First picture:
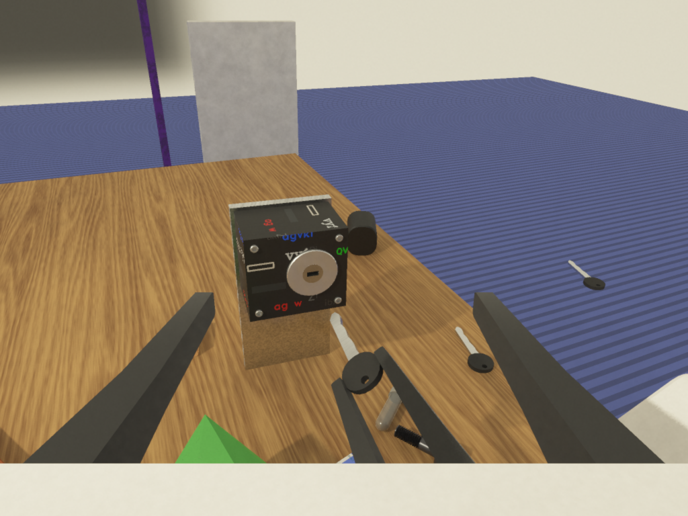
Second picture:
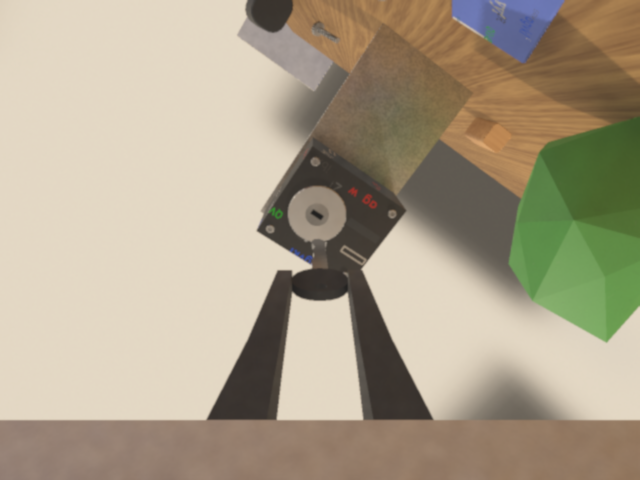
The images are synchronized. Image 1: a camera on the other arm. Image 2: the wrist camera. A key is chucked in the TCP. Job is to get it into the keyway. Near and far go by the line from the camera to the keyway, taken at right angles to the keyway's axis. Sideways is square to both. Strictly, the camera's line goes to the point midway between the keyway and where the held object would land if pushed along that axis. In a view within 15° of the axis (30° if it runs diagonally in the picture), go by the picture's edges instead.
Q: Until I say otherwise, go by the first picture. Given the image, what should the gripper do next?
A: Roll the key 34° clockwise, as seen from its back end. Then push it straight in.

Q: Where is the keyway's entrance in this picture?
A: (312, 273)

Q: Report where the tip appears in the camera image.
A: (334, 314)

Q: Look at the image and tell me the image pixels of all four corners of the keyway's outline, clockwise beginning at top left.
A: (307, 272), (318, 270), (318, 275), (307, 276)

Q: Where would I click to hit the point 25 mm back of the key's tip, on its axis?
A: (349, 346)

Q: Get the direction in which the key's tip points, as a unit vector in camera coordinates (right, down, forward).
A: [-0.30, -0.49, 0.82]

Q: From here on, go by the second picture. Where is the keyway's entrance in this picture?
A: (317, 214)

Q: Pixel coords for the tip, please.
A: (316, 241)

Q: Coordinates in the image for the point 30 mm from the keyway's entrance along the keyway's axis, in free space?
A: (316, 233)

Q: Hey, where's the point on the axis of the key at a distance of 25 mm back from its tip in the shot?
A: (318, 263)

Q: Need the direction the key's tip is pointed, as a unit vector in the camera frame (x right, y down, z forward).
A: [-0.03, -0.32, 0.95]

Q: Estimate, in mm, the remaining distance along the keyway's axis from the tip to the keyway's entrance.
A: 41.4 mm

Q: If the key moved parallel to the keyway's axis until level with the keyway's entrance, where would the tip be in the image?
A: (317, 214)

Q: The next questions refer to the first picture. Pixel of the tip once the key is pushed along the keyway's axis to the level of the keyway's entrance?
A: (313, 274)
